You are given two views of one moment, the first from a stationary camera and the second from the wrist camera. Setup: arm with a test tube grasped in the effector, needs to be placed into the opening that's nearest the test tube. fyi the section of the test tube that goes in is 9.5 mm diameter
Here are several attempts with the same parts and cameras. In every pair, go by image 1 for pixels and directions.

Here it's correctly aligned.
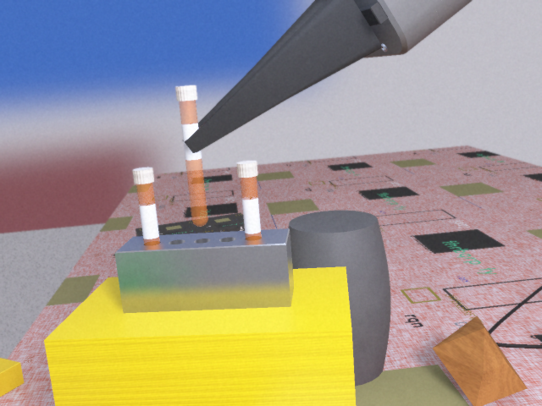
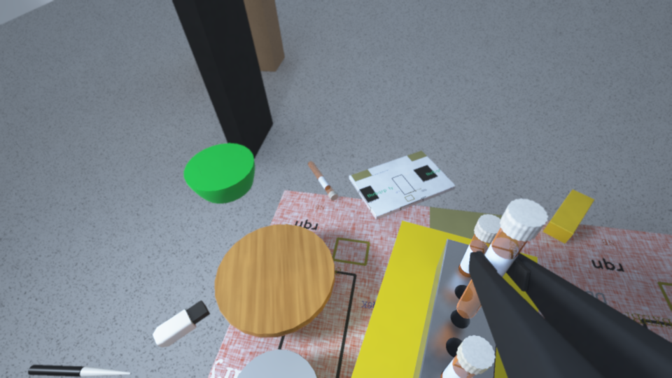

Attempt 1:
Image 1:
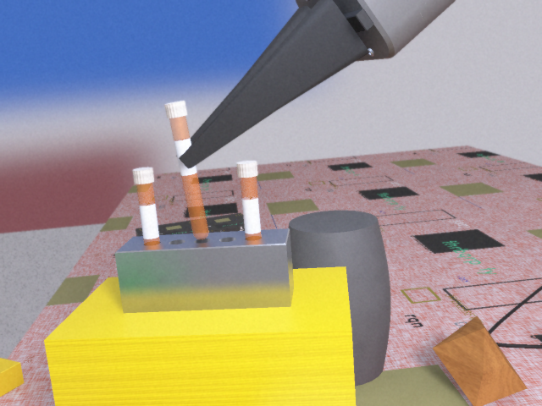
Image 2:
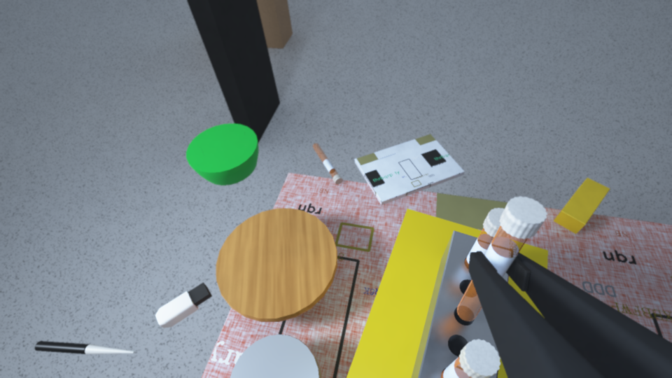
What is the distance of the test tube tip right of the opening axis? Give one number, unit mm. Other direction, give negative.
0.1
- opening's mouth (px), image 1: (202, 240)

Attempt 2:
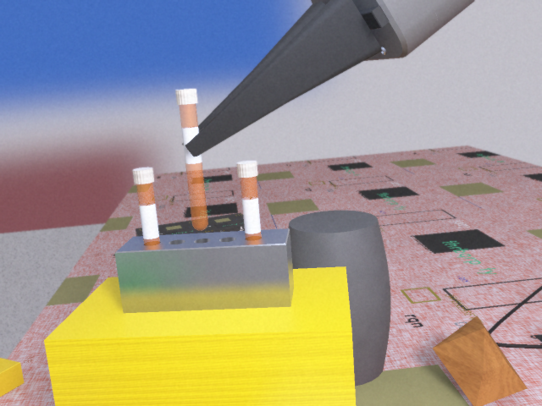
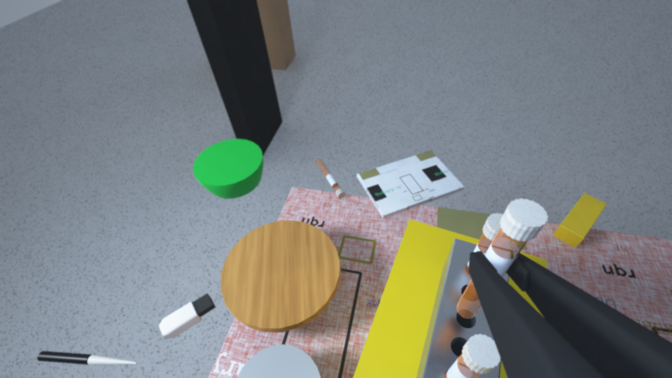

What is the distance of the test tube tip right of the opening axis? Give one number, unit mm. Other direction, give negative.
-0.1
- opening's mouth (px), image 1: (202, 240)

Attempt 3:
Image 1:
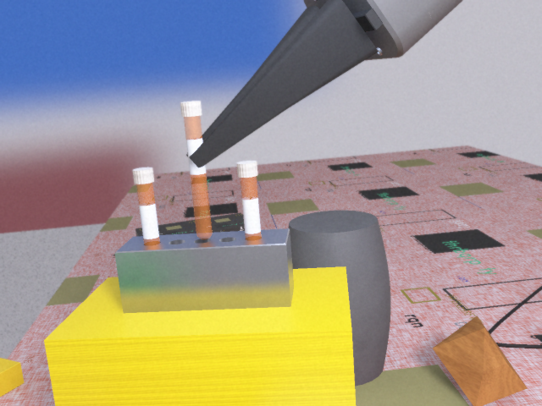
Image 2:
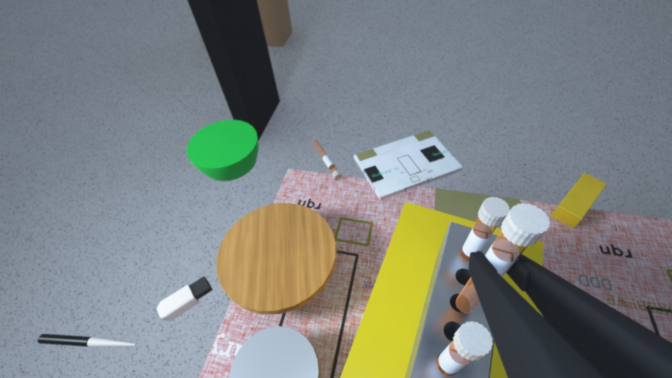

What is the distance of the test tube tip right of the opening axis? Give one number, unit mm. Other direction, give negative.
1.7
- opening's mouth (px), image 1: (202, 240)

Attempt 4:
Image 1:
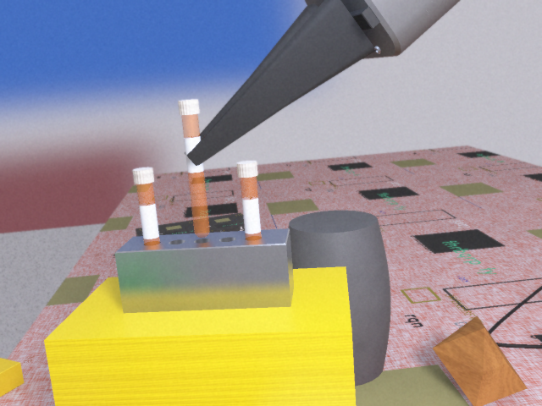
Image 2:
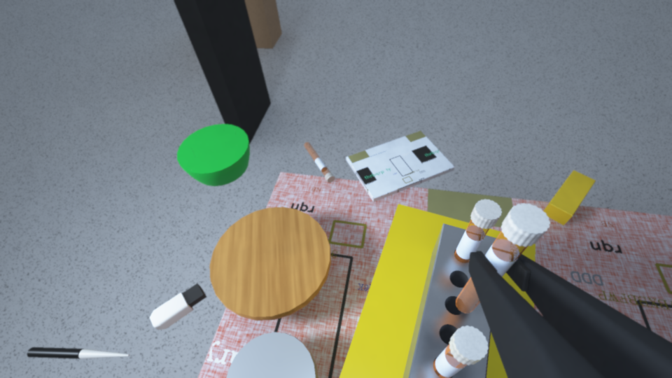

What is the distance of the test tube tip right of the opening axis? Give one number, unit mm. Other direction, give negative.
0.5
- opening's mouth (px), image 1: (202, 240)

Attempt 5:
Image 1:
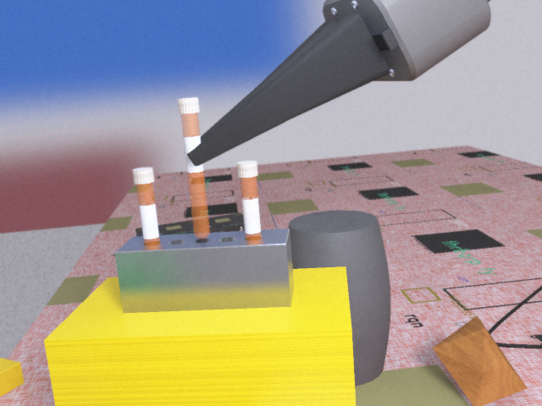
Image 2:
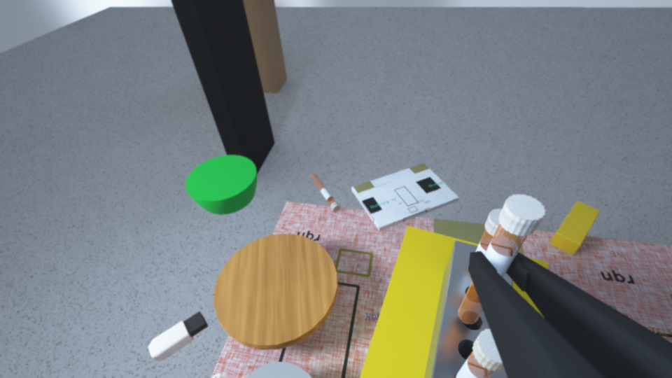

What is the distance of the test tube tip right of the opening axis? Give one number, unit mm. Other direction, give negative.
0.4
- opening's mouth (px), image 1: (202, 240)
